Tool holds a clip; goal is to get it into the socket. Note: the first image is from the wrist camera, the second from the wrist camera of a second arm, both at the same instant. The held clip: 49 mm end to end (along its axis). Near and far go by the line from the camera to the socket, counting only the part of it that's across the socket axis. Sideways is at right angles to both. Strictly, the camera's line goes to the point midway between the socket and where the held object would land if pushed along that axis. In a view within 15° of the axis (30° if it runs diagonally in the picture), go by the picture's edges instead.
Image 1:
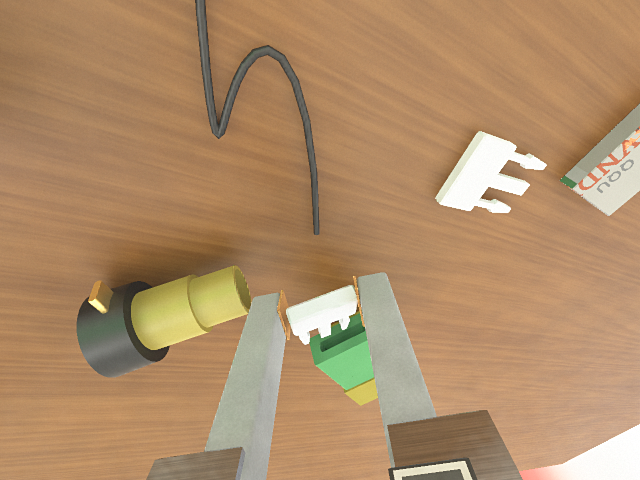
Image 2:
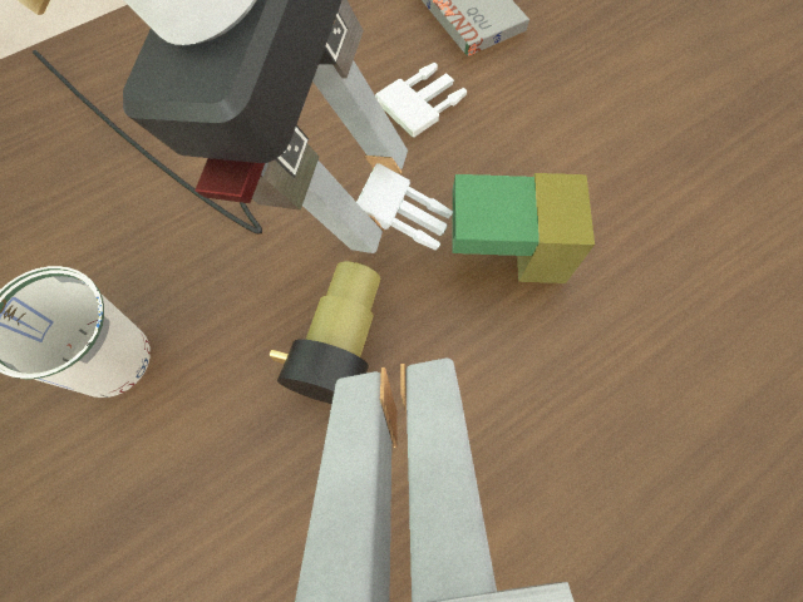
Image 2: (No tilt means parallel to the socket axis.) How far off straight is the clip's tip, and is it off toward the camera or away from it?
7°, away from the camera
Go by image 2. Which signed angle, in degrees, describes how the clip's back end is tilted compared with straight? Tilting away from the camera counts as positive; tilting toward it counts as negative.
-7°
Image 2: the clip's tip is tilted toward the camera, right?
no
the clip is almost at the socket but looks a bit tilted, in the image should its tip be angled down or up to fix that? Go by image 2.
its tip should be angled up.
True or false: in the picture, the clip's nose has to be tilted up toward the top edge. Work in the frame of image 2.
True
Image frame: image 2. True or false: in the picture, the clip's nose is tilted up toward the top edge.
False
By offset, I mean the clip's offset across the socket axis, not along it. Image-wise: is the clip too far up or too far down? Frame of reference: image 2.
Too far down
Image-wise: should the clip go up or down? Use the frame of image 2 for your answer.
Up
